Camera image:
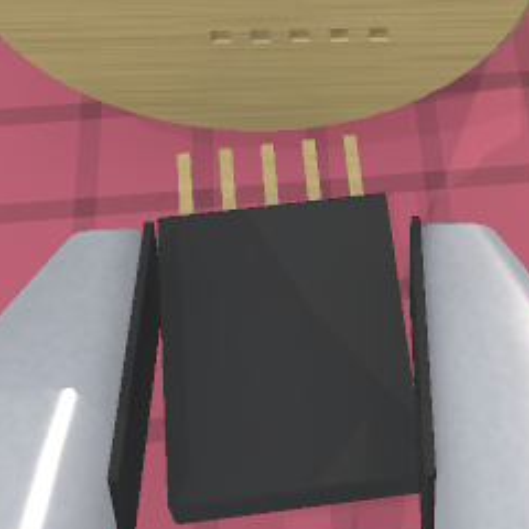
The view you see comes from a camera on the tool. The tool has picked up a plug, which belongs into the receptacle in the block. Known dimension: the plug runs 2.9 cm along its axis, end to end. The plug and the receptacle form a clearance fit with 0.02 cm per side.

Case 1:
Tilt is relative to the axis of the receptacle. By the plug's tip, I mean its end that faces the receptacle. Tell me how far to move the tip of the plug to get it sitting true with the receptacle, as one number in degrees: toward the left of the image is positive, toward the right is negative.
-6°
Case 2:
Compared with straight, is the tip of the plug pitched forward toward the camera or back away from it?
The tip is pitched forward toward the camera.
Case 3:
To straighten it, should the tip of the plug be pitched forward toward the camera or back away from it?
The tip should be pitched back away from the camera.
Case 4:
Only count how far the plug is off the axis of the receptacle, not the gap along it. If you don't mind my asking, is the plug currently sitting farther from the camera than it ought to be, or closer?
farther
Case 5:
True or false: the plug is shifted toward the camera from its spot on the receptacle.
False
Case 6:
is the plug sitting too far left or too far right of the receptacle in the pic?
too far left
